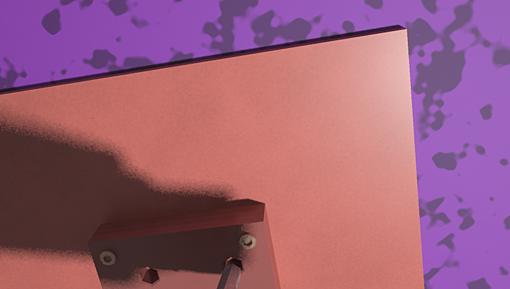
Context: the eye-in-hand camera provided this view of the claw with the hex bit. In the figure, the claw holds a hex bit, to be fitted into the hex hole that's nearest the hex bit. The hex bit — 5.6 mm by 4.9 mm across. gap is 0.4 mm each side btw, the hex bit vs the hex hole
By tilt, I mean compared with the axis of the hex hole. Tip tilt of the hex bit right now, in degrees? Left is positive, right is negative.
-5°

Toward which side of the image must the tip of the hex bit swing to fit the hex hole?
Left

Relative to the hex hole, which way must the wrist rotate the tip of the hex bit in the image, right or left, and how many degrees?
Left, 5 degrees

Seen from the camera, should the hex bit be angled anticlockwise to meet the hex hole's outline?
Yes

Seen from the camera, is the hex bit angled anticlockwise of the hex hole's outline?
No

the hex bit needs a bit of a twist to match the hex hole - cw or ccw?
ccw
